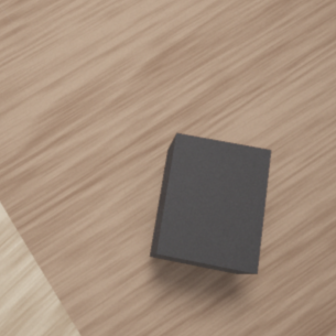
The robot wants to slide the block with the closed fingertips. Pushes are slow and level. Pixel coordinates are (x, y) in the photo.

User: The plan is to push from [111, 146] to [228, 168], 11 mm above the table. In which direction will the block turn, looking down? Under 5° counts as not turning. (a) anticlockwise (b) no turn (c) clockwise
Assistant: c
